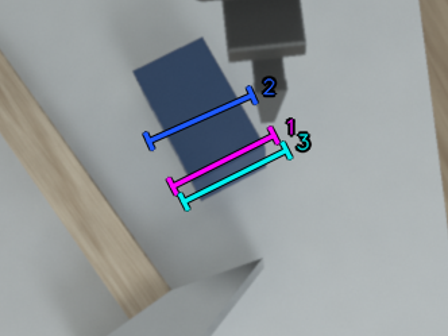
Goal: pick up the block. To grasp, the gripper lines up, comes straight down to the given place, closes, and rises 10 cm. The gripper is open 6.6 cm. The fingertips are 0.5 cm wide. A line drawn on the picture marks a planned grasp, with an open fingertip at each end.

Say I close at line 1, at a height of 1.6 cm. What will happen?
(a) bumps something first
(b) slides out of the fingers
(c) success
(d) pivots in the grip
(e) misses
c
